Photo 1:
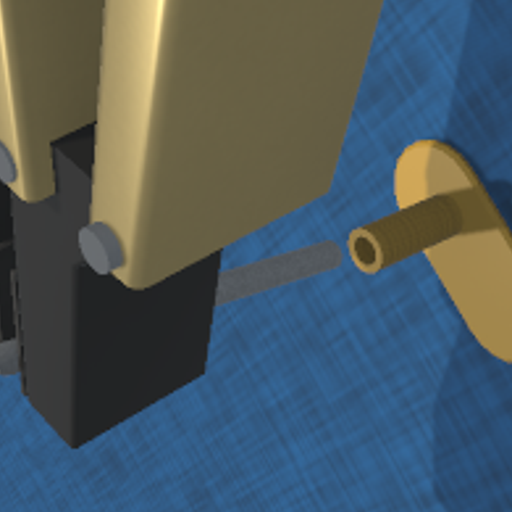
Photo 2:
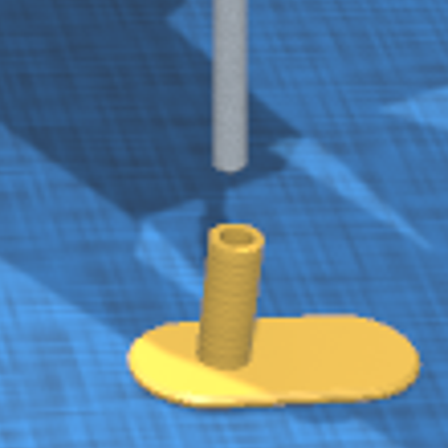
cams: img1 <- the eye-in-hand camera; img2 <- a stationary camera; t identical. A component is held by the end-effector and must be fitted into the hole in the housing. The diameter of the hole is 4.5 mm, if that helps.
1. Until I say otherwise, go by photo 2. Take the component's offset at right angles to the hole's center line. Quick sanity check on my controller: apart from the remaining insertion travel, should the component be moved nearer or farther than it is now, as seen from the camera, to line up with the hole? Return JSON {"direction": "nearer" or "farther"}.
{"direction": "nearer"}
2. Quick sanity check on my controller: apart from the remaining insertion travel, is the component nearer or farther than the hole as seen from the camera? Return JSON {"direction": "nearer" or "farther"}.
{"direction": "farther"}
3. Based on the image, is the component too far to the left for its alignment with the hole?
Yes
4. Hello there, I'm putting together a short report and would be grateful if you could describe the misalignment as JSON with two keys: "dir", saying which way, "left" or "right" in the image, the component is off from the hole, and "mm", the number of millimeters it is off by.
{"dir": "left", "mm": 1.9}
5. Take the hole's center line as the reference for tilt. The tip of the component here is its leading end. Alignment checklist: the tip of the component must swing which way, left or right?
left
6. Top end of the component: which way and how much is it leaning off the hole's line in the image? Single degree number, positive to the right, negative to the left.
-6°
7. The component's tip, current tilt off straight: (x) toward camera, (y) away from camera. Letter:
x
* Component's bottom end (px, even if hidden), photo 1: (333, 253)
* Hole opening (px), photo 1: (365, 251)
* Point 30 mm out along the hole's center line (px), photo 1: (208, 322)
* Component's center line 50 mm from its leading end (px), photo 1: (47, 345)
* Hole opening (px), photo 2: (236, 237)
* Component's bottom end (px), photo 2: (229, 166)
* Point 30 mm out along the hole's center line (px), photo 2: (259, 32)
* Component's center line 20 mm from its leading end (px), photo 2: (230, 21)
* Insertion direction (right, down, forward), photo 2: [-0.06, 0.86, 0.50]
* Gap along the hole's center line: 8.3 mm
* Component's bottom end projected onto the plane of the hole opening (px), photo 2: (223, 222)
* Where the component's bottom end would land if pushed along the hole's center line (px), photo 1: (374, 235)
